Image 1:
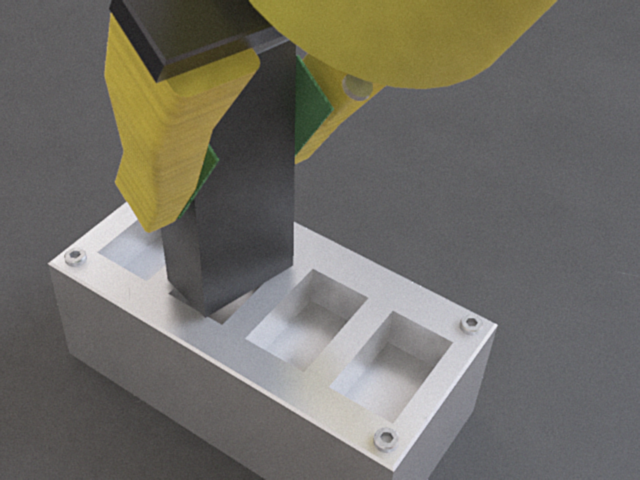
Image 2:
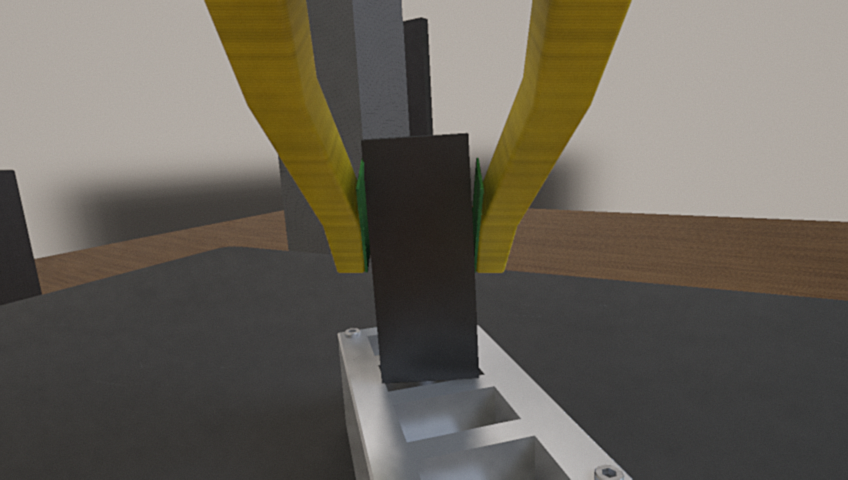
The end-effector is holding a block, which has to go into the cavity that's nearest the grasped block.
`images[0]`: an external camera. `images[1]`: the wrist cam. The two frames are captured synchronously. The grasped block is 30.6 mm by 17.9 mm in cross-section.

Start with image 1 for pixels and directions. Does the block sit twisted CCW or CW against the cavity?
It sits twisted 15° CW.
